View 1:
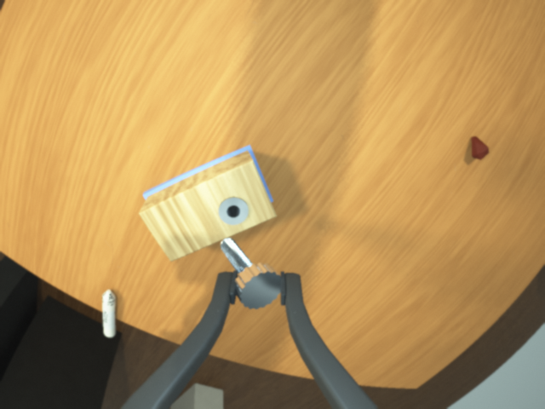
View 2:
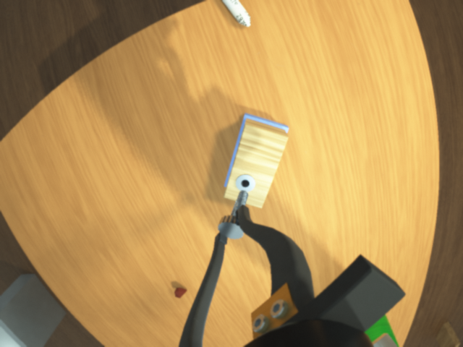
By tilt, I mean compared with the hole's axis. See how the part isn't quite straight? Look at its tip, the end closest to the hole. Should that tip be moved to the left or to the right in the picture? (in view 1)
Right

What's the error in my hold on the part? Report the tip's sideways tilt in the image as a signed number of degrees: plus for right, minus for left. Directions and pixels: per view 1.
-17°

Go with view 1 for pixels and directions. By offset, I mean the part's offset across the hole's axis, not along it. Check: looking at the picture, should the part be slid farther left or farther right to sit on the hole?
Farther right

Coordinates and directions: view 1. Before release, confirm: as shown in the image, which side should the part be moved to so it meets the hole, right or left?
Right

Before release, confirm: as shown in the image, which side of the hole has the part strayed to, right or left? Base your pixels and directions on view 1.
Left

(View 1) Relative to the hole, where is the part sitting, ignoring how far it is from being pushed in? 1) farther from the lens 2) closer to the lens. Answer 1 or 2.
1

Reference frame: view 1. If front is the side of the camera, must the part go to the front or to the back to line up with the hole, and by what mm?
To the front, 2.9 mm.

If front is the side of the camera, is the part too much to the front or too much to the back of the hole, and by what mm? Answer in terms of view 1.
Too much to the back, 2.9 mm.
